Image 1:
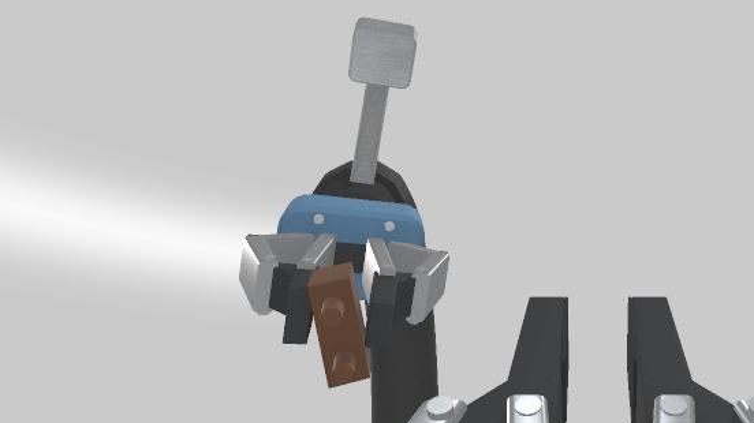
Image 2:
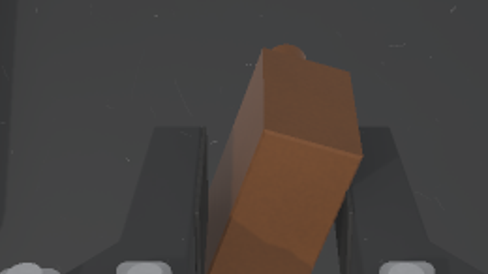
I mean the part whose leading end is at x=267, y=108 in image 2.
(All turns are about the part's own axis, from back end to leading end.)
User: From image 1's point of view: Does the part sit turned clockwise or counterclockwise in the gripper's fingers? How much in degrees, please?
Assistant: 18° counterclockwise
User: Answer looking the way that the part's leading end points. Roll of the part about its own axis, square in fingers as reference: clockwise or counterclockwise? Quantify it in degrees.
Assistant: 18° clockwise
